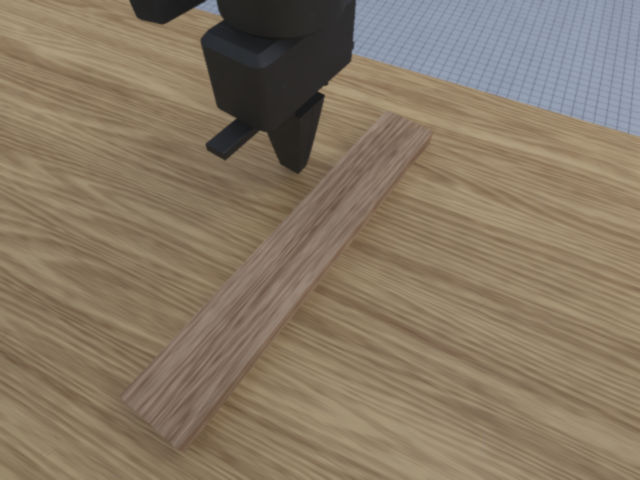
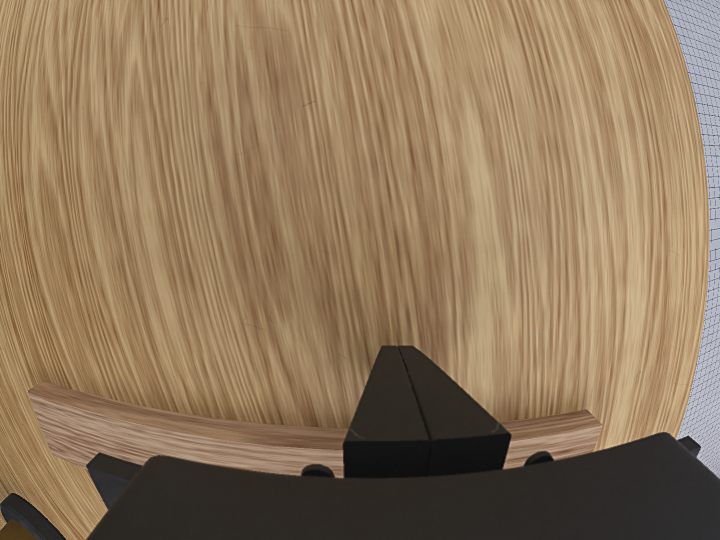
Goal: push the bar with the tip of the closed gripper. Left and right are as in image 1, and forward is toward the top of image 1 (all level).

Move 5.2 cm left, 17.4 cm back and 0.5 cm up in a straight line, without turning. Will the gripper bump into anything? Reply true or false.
true
